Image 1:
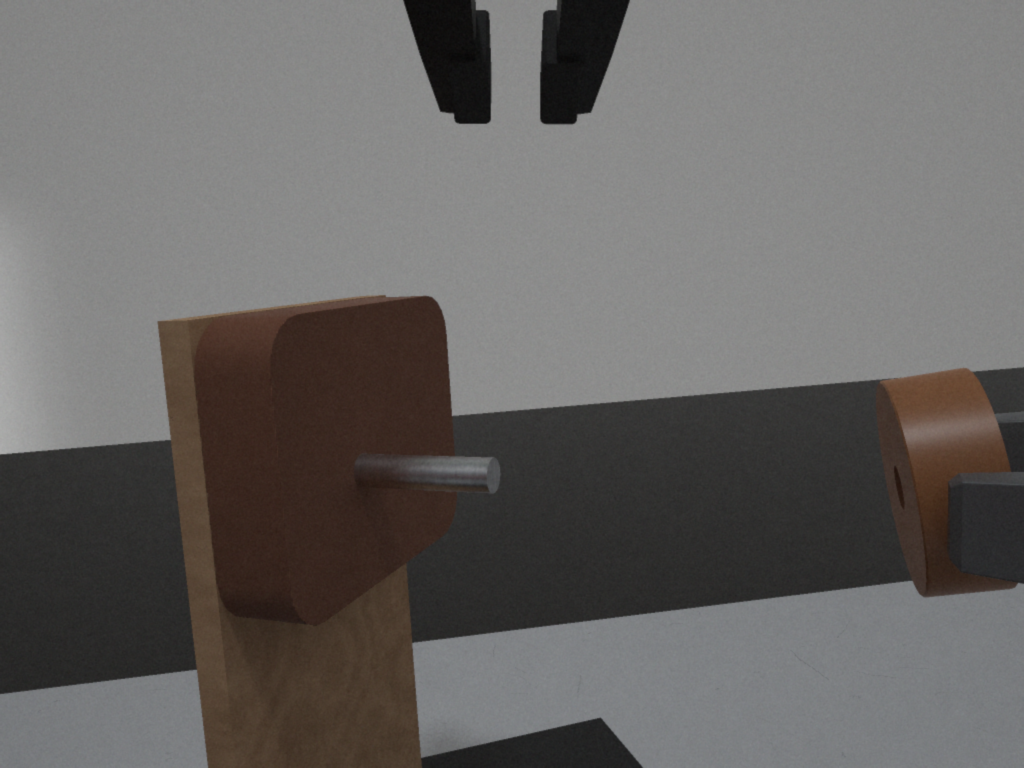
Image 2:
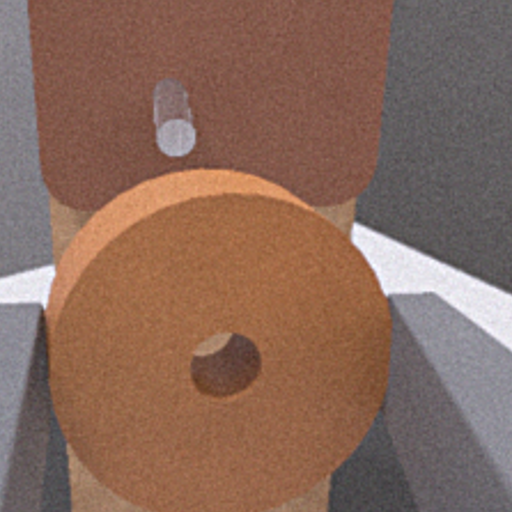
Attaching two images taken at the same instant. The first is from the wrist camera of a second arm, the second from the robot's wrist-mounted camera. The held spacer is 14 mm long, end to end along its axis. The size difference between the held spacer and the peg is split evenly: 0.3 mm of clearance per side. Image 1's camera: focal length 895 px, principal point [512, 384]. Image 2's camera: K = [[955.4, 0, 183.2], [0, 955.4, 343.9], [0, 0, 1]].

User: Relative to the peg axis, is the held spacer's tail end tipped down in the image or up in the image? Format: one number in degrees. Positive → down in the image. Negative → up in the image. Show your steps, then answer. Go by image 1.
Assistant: Leading end at [899, 487]
10 mm back along its center line: [959, 479]
If it were straight, that would be at [961, 489]
The difference has a component of 10.2 px up in the image
At about 5.72 px/mm, that's 10.2 / 5.72 = 1.8 mm
Its tail end leans asin(1.8 / 10) = 10° that way, so its leading end points down in the image
Answer: -10
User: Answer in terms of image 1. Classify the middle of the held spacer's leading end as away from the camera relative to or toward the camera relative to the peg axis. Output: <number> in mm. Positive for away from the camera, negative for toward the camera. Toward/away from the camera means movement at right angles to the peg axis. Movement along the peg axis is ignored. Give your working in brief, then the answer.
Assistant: Image 1: leading end at [899, 487], peg at [493, 475]
Image 2: leading end at [202, 325], peg at [176, 137]
Let g be the gap along the axis, d the offset away from image 1's camera, and s the offset downward in image 1
s ≈ -0.7 mm
In image 1 it looks 72.8 mm out along the axis: 0.93 g + 0.38 d = 72.8
In image 2 it looks -0.4 mm across the axis (right is positive): 0.92 d - 0.4 s = -0.4
Solving: g = 78.6 mm, d = -0.7 mm
Answer: -0.7
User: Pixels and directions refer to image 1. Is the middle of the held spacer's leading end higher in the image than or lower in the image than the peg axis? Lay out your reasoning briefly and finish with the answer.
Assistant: Leading end at [899, 487], peg at [493, 475]
Gap along the axis ≈ 78.9 mm
Pushed straight on, it lands at [492, 472]
Its miss has a component of 3.1 px up in the image
Scale that way ≈ 4.75 px/mm
Offset = 3.1 / 4.75 = 0.7 mm
Answer: higher
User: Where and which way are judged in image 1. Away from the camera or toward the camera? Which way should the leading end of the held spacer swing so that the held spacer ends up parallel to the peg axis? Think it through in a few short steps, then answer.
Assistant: If it were straight, the held spacer would be seen about 92° from end-on
It's seen about 97° from end-on
Its tail end leans 97 - 92 = 5° away from the camera, so its leading end points toward the camera
Answer: away
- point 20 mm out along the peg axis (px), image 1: [584, 479]
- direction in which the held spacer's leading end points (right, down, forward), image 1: [-0.95, 0.17, 0.27]
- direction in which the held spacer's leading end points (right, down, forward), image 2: [-0.17, -0.35, 0.92]
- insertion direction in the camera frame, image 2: [-0.05, -0.49, 0.87]
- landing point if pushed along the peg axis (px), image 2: [173, 133]
